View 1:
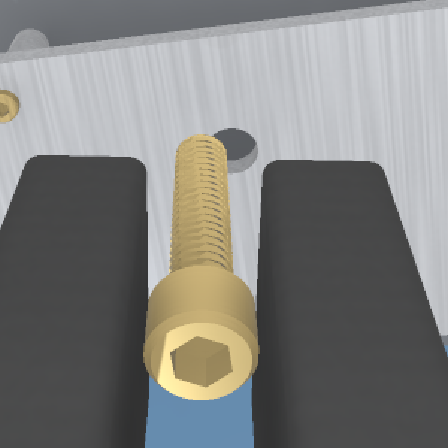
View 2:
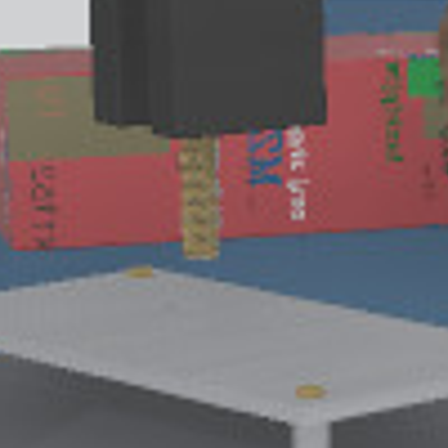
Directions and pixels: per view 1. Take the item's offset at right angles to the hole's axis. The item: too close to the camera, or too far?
Too close
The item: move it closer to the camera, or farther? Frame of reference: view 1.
Farther
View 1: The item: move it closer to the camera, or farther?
Farther
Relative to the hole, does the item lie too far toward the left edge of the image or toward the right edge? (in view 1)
It lies too far toward the left edge.
